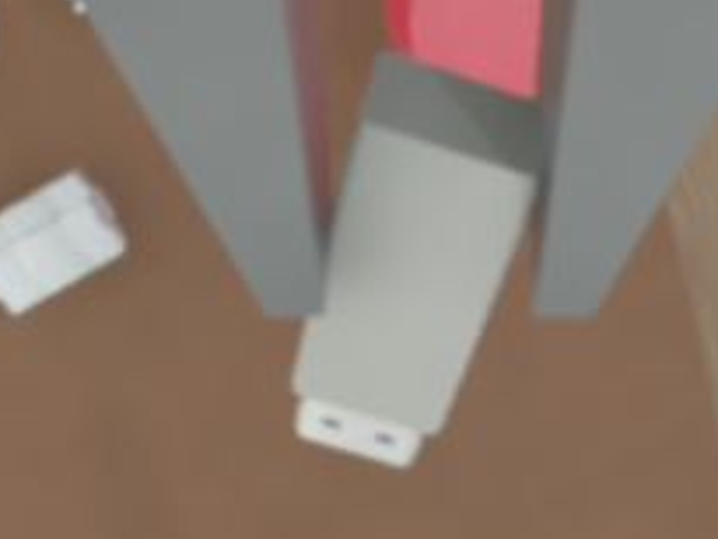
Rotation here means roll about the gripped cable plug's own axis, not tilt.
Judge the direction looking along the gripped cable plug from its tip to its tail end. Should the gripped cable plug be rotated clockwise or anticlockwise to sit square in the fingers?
clockwise
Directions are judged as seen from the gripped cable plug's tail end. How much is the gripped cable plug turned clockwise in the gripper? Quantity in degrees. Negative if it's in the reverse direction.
+11
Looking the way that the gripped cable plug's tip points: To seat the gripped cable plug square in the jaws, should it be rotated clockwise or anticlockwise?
anticlockwise
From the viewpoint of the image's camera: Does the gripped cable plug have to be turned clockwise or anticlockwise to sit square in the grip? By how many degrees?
anticlockwise, 11 degrees
